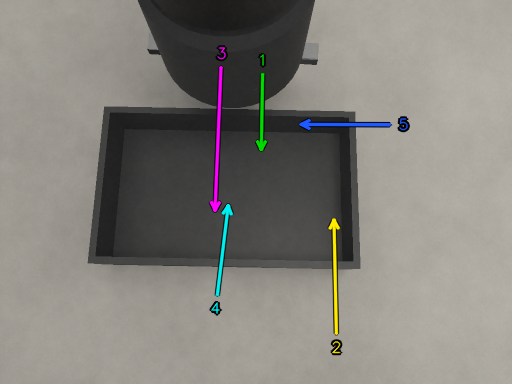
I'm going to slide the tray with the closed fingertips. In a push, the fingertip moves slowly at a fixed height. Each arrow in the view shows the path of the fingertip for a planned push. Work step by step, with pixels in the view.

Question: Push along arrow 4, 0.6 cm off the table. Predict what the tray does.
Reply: Center of mass: [229, 191]
Path: [217, 294] to [228, 205]
The line of the push goes through the center of mass.
That leaves almost no lever to turn it.
Answer: It slides along with almost no turn.
